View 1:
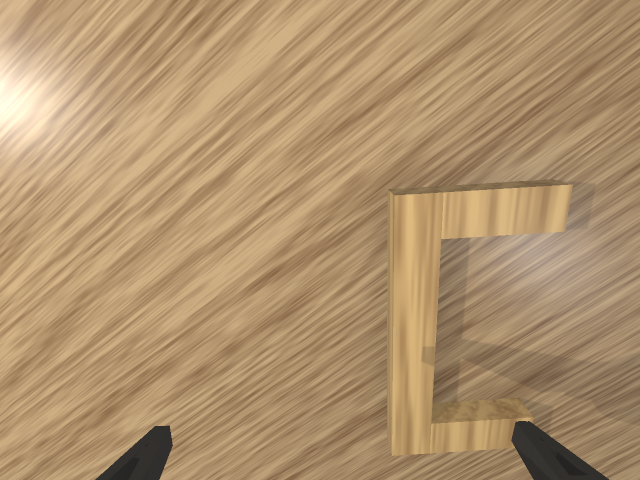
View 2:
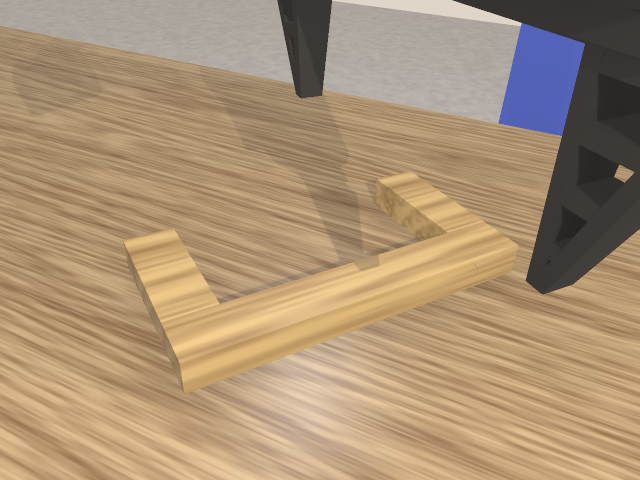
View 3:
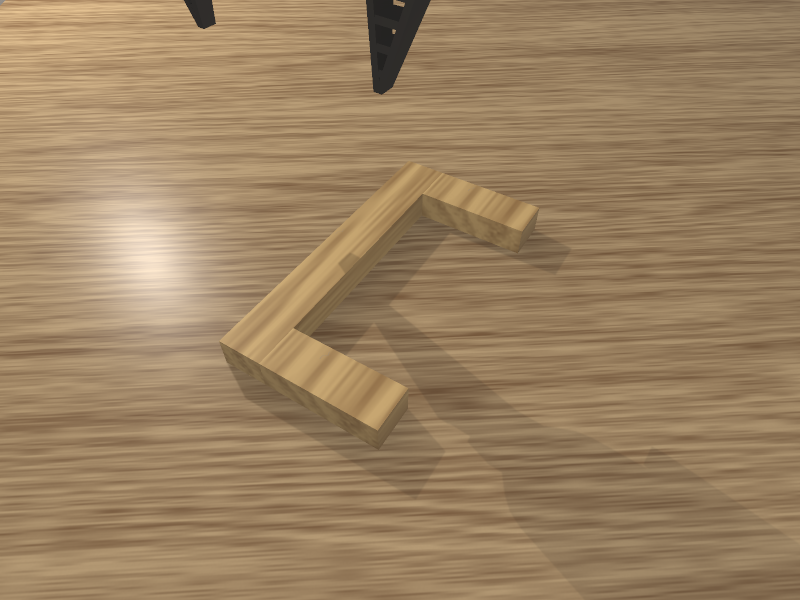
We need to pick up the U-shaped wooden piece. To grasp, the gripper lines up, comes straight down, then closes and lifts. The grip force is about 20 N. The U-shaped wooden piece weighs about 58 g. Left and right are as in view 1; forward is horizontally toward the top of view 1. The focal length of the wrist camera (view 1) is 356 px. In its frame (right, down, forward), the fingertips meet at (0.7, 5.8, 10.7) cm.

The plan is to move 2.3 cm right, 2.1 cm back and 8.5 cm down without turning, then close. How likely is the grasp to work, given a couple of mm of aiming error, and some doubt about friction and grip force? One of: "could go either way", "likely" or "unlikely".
likely
